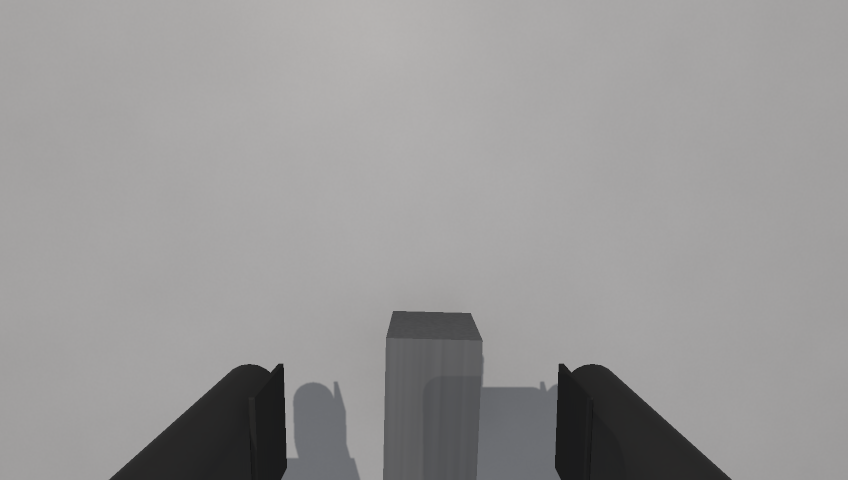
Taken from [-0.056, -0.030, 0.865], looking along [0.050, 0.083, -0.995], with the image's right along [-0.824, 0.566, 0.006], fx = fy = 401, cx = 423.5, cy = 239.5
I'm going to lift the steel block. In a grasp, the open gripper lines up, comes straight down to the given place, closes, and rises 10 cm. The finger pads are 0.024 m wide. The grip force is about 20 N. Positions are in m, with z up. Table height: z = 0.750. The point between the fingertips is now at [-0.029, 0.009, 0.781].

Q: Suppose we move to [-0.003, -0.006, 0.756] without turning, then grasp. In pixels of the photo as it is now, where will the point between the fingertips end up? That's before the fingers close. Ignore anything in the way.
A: [315, 376]

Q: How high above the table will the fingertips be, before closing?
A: 0.006 m

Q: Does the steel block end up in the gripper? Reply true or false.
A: false
